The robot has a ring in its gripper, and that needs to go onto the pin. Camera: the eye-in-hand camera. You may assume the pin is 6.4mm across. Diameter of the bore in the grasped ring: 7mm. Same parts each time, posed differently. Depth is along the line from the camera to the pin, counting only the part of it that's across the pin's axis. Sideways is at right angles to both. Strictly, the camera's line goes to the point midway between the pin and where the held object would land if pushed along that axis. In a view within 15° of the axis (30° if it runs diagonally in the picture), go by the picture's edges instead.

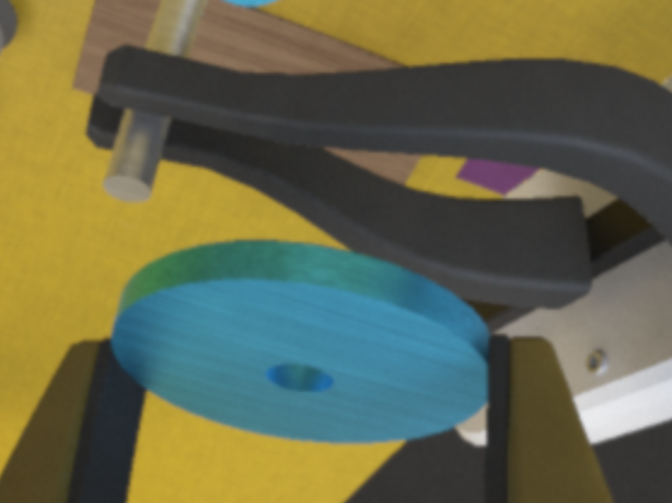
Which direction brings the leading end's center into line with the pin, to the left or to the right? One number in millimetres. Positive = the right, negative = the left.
-23

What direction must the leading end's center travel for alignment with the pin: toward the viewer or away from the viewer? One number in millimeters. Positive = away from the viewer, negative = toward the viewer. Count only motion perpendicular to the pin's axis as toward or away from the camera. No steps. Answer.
13
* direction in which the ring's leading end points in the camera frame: [0.00, -0.88, 0.48]

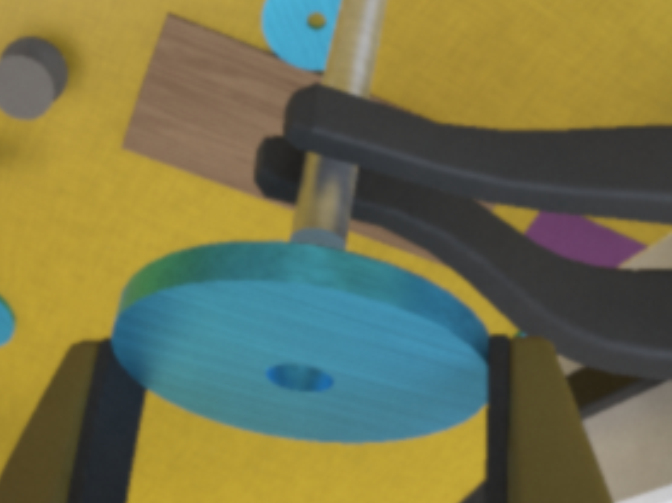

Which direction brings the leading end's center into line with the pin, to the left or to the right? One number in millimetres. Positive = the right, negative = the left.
0

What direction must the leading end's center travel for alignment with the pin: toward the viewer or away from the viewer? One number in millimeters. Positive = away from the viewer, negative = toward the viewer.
0
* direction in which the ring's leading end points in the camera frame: [0.00, -0.88, 0.47]

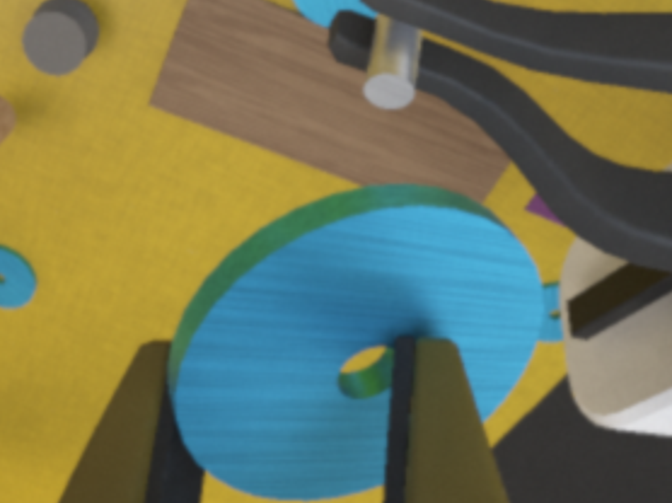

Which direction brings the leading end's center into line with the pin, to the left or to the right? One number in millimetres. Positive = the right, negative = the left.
0

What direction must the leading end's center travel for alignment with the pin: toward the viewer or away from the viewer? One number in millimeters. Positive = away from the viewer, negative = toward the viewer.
0
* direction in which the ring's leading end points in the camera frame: [-0.49, -0.63, 0.60]

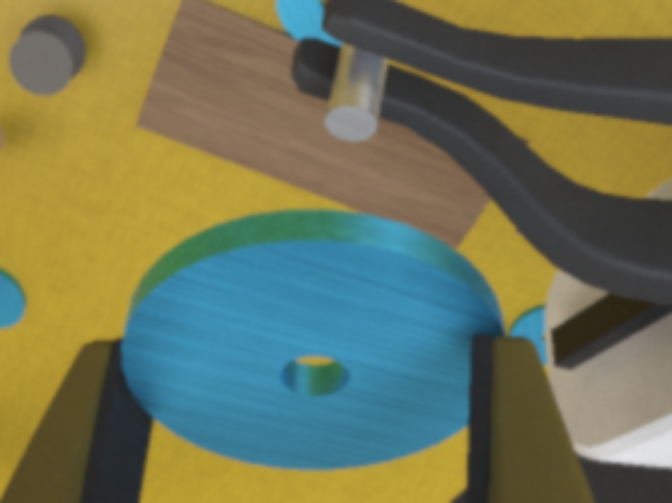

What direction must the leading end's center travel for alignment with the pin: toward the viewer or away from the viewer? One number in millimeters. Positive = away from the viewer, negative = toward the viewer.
-2
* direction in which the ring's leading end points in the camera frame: [-0.16, -0.78, 0.61]

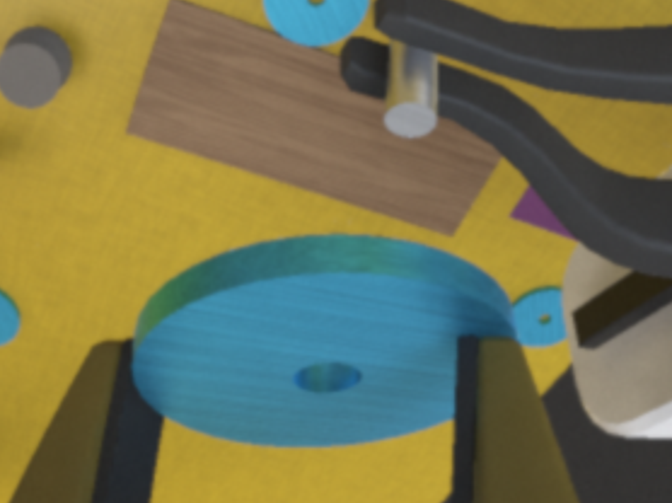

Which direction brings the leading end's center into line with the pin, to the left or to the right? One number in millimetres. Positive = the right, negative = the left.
8
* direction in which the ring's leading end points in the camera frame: [-0.18, -0.87, 0.47]

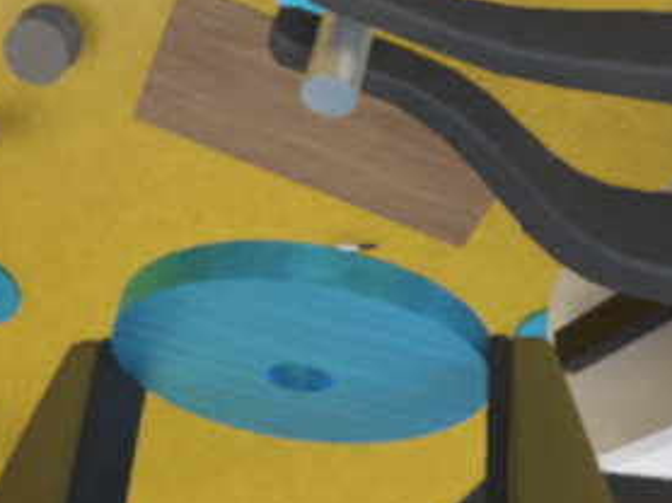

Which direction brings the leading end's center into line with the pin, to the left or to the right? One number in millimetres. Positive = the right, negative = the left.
-3

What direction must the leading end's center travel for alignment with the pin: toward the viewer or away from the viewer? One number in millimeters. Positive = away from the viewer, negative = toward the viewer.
-10
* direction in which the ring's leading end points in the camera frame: [0.00, -0.88, 0.48]

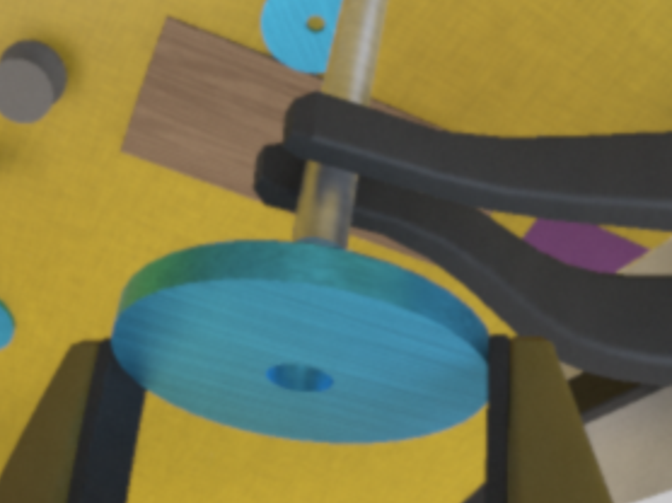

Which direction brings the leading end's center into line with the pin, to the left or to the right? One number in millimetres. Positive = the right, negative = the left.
0

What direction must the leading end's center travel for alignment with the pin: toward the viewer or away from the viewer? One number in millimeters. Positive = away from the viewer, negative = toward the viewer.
0
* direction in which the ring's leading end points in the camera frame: [0.00, -0.88, 0.48]

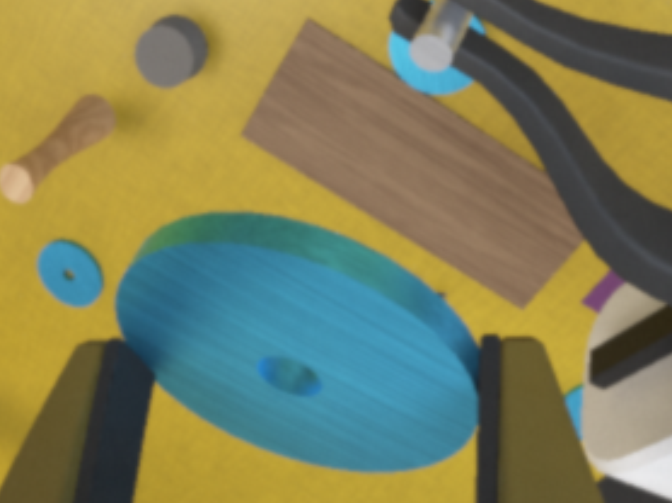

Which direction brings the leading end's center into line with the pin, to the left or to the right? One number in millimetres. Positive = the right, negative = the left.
-1

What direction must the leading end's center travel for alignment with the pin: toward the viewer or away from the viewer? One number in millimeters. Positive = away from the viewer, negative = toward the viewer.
-2
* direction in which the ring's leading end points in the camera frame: [0.15, -0.77, 0.62]
